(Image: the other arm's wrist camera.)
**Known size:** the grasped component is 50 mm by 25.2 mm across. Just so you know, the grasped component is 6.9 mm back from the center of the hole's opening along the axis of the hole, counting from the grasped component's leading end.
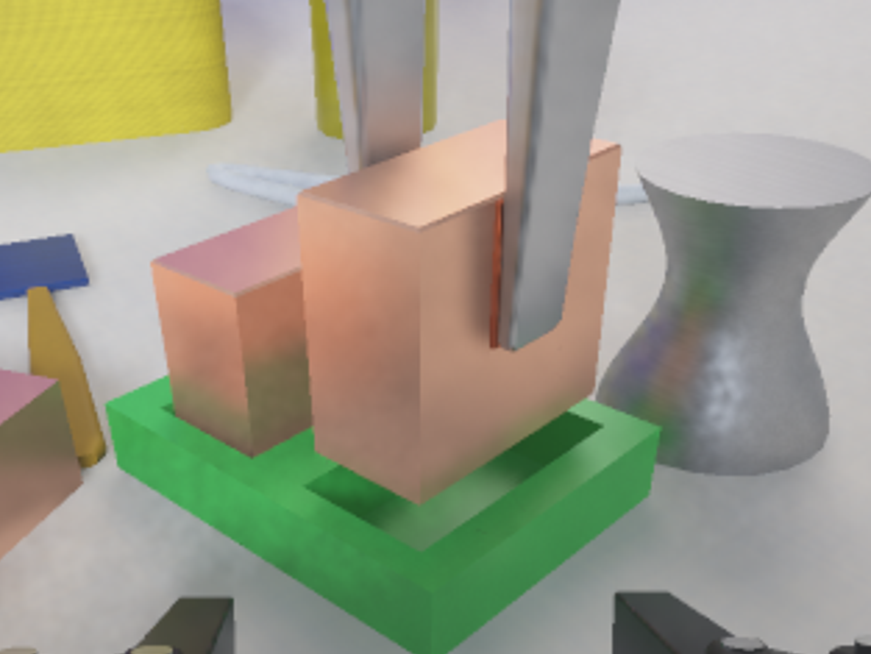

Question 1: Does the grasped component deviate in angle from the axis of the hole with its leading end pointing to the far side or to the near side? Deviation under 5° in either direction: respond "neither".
neither
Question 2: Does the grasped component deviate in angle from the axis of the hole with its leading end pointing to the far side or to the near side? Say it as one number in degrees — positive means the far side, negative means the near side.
0
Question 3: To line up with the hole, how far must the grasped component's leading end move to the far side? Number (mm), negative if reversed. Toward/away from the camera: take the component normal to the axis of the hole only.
0.0
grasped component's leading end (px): (459, 423)
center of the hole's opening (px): (458, 455)
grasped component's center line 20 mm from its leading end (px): (462, 324)
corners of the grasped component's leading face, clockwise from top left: (319, 453), (491, 357), (589, 395), (419, 505)
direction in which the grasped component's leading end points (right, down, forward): [0.04, 0.80, 0.60]
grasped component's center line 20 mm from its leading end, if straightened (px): (462, 324)
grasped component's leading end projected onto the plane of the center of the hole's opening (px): (458, 455)
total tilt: 0°
